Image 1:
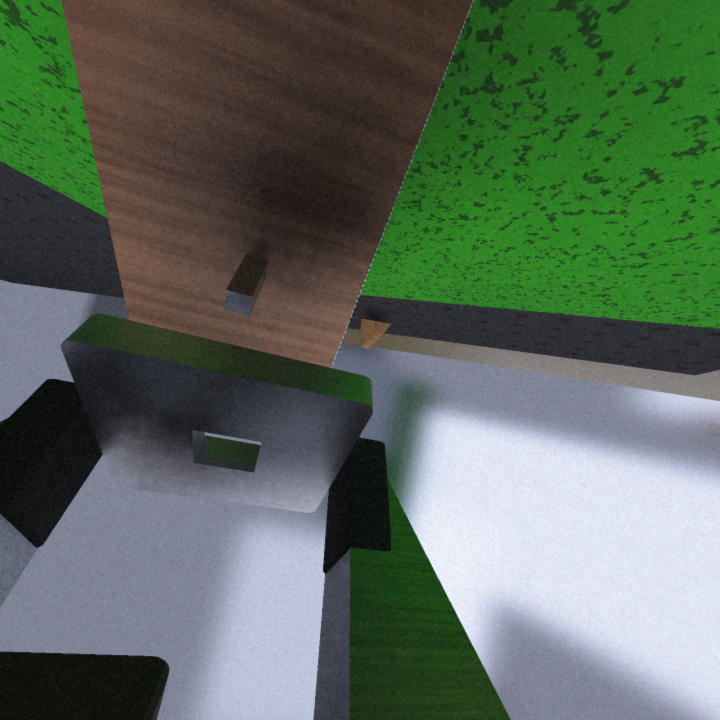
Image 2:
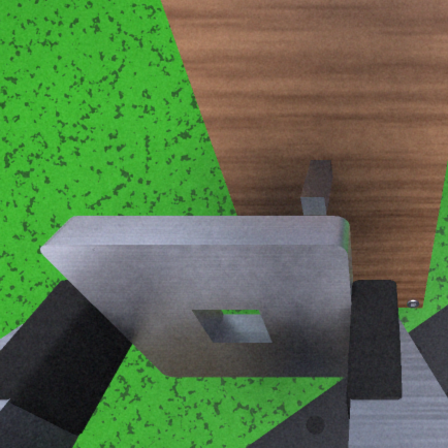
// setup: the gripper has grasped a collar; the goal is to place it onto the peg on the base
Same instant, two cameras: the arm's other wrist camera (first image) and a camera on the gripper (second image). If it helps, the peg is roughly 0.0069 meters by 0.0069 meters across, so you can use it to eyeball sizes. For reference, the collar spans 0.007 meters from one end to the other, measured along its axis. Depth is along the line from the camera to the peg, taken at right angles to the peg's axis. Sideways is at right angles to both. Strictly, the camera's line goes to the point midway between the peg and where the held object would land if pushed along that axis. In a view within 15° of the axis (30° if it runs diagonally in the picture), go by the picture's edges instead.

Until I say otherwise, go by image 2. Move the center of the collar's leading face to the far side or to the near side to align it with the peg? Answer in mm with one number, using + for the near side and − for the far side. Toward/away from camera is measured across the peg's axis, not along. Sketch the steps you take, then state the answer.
Image 2: leading end at (244, 298), peg at (313, 206)
Image 1: leading end at (235, 424), peg at (238, 303)
Let g be the gap along the axis, d the offset away from image 2's camera, and s the offset to the right in image 2
s ≈ -9.9 mm
In image 2 it looks 21.8 mm out along the axis: 0.63 g + 0.77 d + 0.06 s = 21.8
In image 1 it looks 23.3 mm out along the axis: 0.63 g - 0.77 d - 0.07 s = 23.3
Solving: g = 35.7 mm, d = -0.1 mm
=> -0.1
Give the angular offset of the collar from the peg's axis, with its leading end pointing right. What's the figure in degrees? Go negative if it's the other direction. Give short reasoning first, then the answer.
Leading end at (244, 298)
10 mm back along its center line: (228, 343)
If it were straight, that would be at (228, 342)
The difference has a component of 0.7 px right
At about 5.67 px/mm, that's 0.7 / 5.67 = 0.1 mm
Its back end leans asin(0.1 / 10) = 1° that way, so its leading end points left
=> -1
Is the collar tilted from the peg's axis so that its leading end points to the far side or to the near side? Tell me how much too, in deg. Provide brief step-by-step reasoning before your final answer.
If it were straight, the collar would be seen about 57° from end-on
It's seen about 58° from end-on
Its back end leans 58 - 57 = 1° to the far side, so its leading end points to the near side
=> near side, 1 deg
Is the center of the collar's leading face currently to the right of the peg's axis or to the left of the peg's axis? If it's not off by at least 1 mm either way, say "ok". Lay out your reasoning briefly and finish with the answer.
Leading end at (244, 298), peg at (313, 206)
Gap along the axis ≈ 35.6 mm
Pushed straight on, it lands at (280, 196)
Its miss has a component of 34.8 px left
Scale that way ≈ 3.51 px/mm
Offset = 34.8 / 3.51 = 9.9 mm
=> left
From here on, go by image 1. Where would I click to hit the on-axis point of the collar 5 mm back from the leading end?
(228, 445)
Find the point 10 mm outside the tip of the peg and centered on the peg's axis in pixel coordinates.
(227, 325)
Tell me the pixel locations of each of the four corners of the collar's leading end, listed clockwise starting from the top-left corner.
(87, 308), (375, 377), (316, 488), (131, 460)
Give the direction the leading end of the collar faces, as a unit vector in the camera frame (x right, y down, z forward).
[0.00, -0.68, 0.73]
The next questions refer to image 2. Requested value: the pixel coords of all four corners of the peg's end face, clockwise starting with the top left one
(300, 196), (324, 196), (326, 215), (303, 215)
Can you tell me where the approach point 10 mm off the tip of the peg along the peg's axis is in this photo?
(308, 228)
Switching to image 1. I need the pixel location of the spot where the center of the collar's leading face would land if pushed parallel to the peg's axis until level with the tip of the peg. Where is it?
(270, 322)
